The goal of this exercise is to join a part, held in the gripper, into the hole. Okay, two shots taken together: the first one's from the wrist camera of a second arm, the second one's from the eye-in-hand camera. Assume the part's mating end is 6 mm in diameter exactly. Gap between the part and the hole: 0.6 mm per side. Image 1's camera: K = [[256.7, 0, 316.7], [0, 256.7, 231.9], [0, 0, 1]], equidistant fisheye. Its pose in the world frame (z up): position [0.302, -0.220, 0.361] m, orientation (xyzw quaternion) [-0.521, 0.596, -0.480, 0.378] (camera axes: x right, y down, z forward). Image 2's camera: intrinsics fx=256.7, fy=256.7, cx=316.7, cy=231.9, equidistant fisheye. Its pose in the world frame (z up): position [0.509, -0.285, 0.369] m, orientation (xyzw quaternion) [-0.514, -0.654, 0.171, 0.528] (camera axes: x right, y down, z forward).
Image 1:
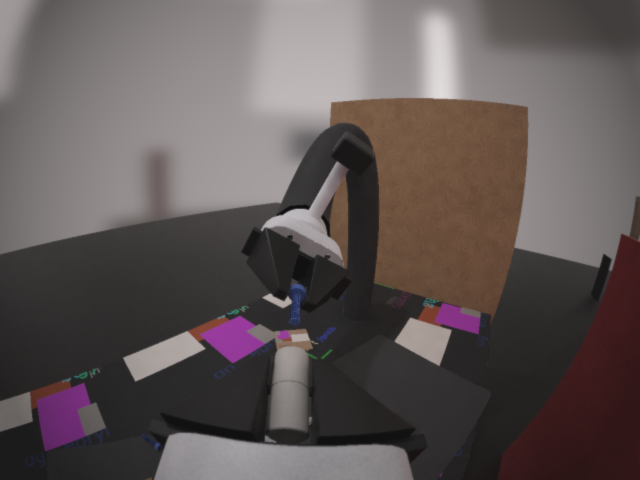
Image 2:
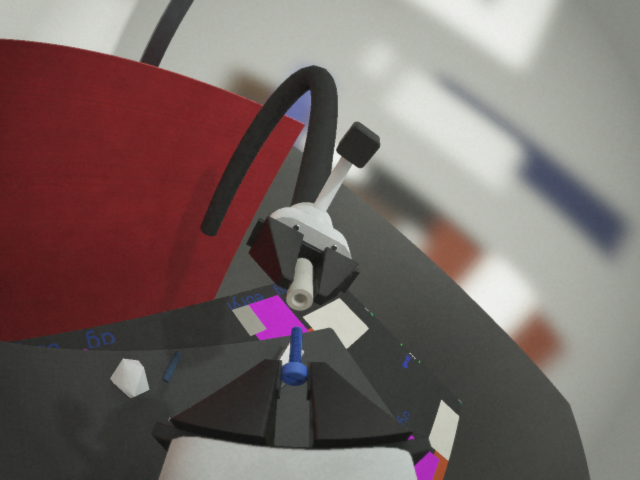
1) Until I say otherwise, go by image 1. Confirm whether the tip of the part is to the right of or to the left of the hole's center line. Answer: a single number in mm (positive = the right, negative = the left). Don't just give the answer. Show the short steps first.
Tip at [294, 322], hole at [292, 357]
Gap along the axis ≈ 27.3 mm
Pushed straight in, it lands at [292, 358]
Its miss has a component of 0.4 px to the right
Scale that way ≈ 2.07 px/mm
Offset = 0.4 / 2.07 = 0.2 mm
Answer: +0.2
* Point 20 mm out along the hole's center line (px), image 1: [293, 330]
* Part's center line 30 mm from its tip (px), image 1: [296, 292]
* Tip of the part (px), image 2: [296, 330]
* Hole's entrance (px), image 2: [299, 300]
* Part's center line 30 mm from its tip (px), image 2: [294, 374]
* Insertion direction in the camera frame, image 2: [-0.02, -0.35, 0.94]
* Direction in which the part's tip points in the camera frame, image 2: [-0.02, -0.35, 0.94]
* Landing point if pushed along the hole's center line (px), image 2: [298, 300]
